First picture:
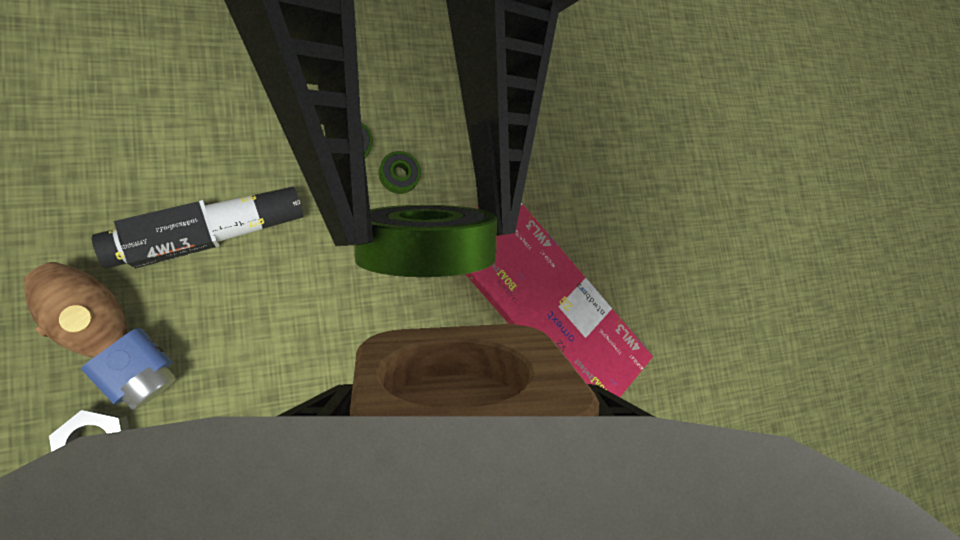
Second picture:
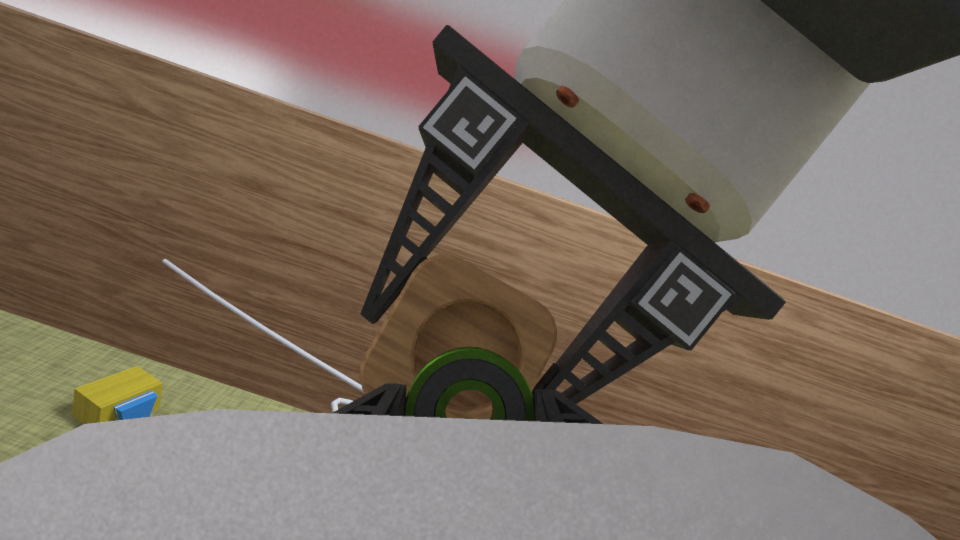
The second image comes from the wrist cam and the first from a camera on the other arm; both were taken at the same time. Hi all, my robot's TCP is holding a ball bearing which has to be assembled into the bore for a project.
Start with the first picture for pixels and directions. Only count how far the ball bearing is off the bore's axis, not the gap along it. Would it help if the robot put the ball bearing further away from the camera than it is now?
No
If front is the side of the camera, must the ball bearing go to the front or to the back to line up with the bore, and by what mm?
To the front, 7.5 mm.
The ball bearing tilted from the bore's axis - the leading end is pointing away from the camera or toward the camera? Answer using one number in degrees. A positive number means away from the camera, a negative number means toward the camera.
0.0
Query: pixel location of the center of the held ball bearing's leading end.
(426, 257)
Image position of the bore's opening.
(455, 368)
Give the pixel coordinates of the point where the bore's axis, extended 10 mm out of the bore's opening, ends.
(455, 311)
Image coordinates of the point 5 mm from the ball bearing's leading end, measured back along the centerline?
(426, 228)
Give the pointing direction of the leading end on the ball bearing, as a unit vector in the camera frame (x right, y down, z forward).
[-0.02, 0.96, 0.27]
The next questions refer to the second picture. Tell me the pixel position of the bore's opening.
(468, 356)
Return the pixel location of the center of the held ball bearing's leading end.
(468, 408)
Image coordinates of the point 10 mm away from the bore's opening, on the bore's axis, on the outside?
(469, 359)
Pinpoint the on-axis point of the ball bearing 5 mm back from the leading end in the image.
(469, 413)
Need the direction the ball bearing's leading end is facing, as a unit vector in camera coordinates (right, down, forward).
[-0.05, 0.09, 0.99]
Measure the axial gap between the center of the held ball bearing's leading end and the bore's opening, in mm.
16.9 mm
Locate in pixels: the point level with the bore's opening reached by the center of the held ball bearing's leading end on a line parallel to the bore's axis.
(466, 396)
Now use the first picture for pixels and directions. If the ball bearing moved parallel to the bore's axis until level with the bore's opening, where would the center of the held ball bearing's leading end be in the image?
(427, 350)
